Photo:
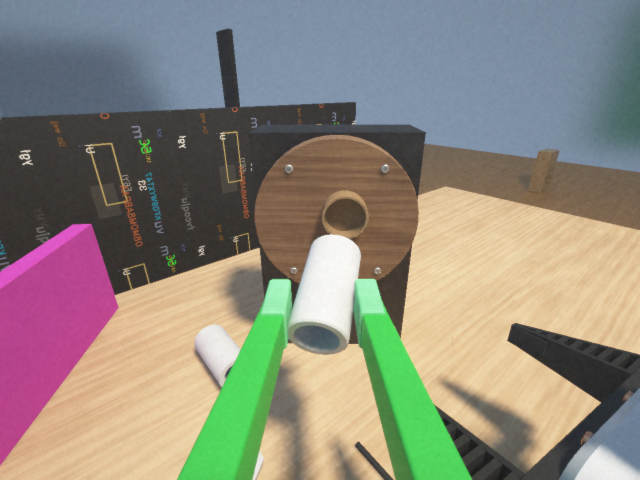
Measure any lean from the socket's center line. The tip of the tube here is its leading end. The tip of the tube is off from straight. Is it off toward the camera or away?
toward
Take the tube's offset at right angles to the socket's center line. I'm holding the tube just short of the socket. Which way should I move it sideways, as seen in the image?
Right.
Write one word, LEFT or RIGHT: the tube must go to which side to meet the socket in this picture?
RIGHT
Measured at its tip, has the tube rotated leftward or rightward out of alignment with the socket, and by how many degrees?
Rightward, 11°
